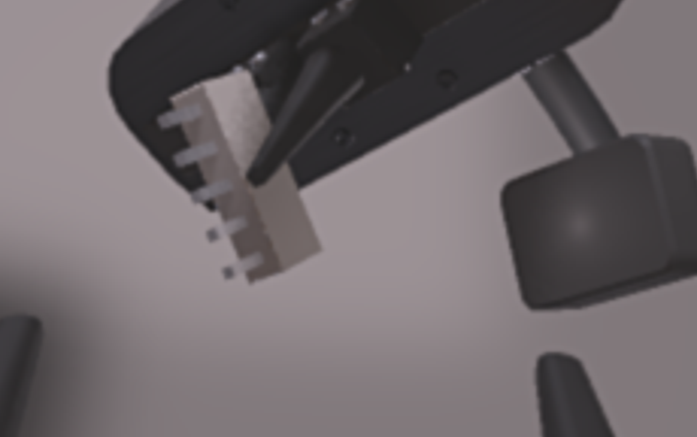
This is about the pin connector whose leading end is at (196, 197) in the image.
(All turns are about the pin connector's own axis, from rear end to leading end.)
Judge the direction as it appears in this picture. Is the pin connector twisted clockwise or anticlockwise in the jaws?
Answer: clockwise

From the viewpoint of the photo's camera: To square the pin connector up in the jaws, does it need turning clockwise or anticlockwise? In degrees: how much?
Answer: anticlockwise, 5°
